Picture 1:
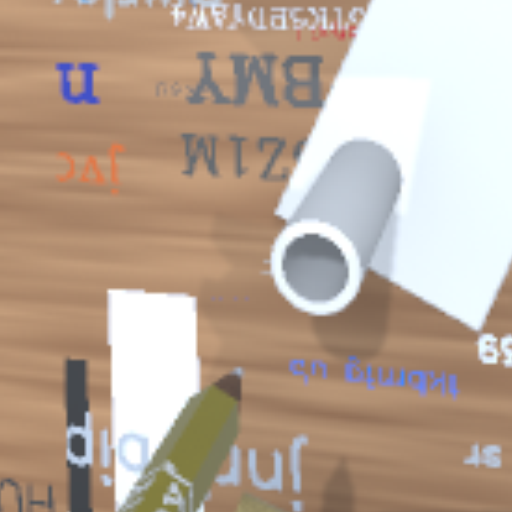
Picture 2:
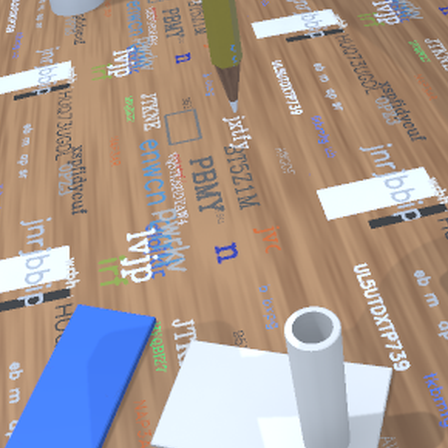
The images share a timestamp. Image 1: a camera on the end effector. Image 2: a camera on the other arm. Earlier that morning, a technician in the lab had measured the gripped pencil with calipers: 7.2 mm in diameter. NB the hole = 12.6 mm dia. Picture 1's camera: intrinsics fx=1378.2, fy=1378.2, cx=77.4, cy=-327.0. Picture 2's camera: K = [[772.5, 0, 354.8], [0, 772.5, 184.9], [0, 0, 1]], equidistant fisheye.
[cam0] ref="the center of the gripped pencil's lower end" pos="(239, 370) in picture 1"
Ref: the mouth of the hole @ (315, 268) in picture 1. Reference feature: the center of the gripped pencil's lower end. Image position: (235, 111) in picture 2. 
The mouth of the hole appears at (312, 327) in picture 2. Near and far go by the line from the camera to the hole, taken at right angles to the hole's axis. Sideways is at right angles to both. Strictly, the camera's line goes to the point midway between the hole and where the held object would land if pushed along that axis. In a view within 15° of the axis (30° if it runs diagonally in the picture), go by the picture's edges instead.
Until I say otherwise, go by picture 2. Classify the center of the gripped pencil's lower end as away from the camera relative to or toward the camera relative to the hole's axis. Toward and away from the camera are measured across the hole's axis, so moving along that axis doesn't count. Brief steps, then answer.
Picture 2: leading end at (235, 111), hole at (312, 327)
Picture 1: leading end at (239, 370), hole at (315, 268)
Let g be the gap along the axis, d the offset away from picture 2's camera, and s the offset to the right in picture 2
s ≈ -12.0 mm
In picture 2 it looks 51.4 mm out along the axis: 0.63 g + 0.78 d + 0.03 s = 51.4
In picture 1 it looks -2.3 mm across the axis (right is positive): 0.91 d + 0.41 s = -2.3
Solving: g = 78.6 mm, d = 2.9 mm
Final answer: away

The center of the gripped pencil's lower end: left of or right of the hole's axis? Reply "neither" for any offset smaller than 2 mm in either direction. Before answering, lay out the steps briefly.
Leading end at (235, 111), hole at (312, 327)
Gap along the axis ≈ 79.1 mm
Pushed straight in, it lands at (272, 326)
Its miss has a component of 39.8 px left
Scale that way ≈ 3.32 px/mm
Offset = 39.8 / 3.32 = 12.0 mm
Final answer: left

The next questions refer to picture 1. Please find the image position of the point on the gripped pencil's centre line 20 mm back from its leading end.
(202, 434)

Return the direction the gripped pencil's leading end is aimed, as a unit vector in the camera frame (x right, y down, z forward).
[0.34, 0.08, 0.94]

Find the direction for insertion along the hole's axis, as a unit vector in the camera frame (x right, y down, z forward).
[0.34, 0.08, 0.94]

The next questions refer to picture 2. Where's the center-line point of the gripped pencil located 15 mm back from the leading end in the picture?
(226, 56)

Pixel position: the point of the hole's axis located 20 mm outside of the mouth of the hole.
(307, 283)

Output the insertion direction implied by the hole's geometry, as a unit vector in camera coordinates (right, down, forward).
[0.04, 0.75, 0.66]

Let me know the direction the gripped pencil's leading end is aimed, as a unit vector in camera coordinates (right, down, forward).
[0.04, 0.75, 0.66]

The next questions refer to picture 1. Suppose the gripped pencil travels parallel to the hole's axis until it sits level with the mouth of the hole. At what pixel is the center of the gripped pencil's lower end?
(334, 206)
